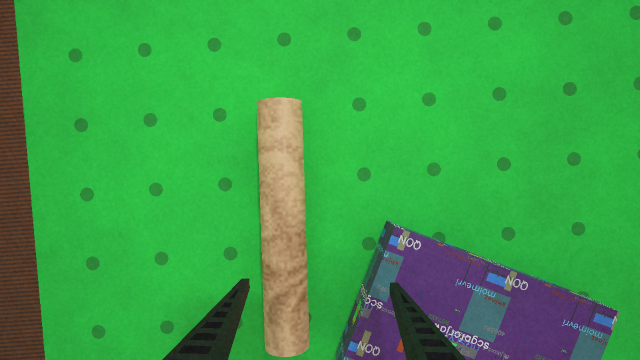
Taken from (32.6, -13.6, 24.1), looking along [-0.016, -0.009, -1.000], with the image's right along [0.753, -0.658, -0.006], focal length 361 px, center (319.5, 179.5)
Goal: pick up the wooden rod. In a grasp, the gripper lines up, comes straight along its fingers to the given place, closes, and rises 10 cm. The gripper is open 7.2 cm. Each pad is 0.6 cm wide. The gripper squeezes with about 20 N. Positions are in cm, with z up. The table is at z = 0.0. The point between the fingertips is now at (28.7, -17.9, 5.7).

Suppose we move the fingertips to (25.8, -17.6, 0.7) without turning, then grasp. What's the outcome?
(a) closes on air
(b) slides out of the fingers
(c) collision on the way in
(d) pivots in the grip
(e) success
e

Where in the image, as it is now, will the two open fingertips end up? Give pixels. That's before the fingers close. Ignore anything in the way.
(228, 286) and (338, 289)

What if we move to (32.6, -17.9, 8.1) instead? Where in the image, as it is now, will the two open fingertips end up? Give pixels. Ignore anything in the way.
(305, 242) and (467, 246)

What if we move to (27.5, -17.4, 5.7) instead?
(226, 291) and (366, 295)

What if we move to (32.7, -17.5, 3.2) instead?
(306, 220) and (430, 223)
